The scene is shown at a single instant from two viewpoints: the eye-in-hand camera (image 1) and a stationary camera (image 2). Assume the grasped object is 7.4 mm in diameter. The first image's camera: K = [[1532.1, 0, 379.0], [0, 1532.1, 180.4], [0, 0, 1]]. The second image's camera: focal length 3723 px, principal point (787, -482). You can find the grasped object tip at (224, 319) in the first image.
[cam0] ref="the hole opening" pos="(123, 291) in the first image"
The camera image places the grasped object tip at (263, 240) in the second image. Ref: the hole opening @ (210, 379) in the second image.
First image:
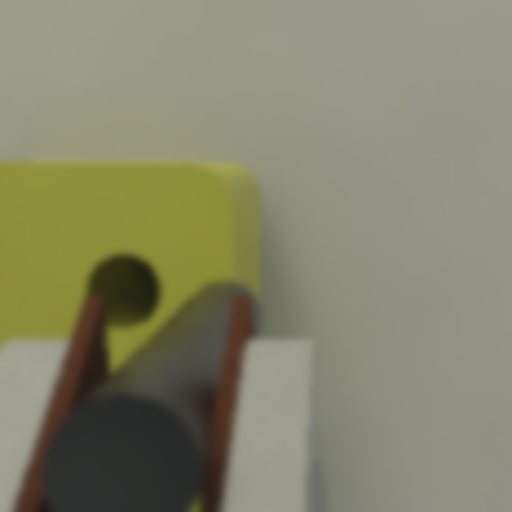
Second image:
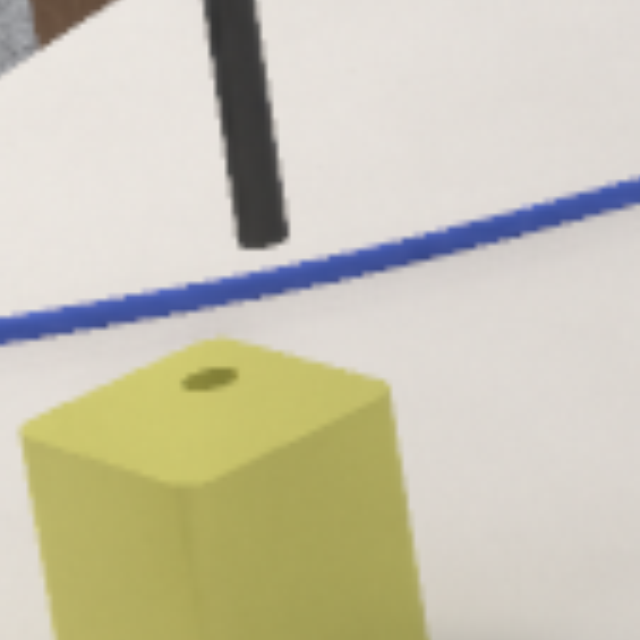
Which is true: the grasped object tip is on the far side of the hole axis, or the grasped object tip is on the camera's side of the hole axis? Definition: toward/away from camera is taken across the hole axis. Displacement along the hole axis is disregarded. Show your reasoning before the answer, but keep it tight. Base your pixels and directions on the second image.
Tip at (263, 240), hole at (210, 379)
Gap along the axis ≈ 16.3 mm
Pushed straight in, it lands at (281, 349)
Its miss has a component of 15.6 px away from the camera
Scale that way ≈ 2.58 px/mm
Offset = 15.6 / 2.58 = 6.0 mm
Answer: far side

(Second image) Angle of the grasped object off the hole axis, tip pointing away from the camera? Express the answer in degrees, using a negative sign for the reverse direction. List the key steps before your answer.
If it were straight, the grasped object would be seen about 71° from end-on
It's seen about 72° from end-on
Its rear end leans 72 - 71 = 1° away from the camera, so its tip points towards the camera
Answer: -1
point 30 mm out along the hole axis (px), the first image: (68, 322)
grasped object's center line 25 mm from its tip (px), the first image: (203, 351)
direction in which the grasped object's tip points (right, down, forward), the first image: [-0.04, -0.01, 1.00]
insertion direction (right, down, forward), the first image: [-0.01, -0.02, 1.00]
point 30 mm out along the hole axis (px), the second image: (177, 174)
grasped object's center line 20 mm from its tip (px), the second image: (244, 103)
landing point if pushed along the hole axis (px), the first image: (238, 303)
